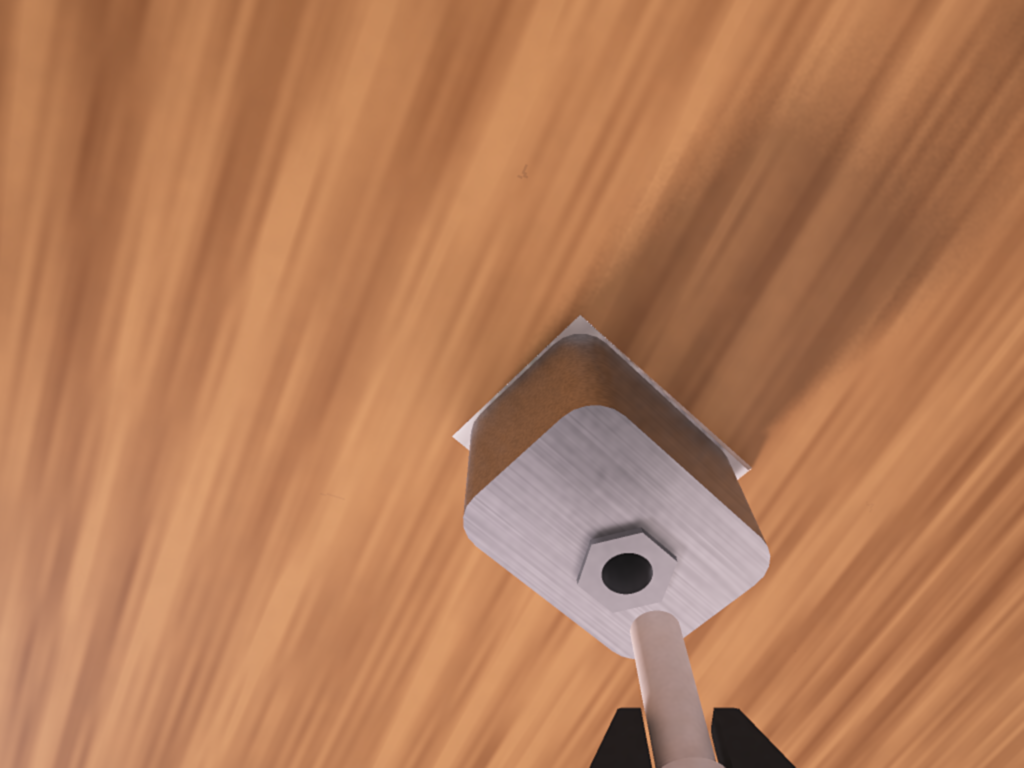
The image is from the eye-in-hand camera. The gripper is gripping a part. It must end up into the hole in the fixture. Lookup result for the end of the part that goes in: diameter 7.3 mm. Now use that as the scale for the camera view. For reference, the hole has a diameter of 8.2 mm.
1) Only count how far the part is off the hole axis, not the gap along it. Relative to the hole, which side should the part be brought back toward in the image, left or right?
Left
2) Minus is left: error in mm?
2.4 mm
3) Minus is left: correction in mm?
-2.4 mm
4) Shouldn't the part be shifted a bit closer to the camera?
Yes
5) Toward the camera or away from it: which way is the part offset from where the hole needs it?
Away
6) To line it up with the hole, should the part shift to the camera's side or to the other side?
the camera's side
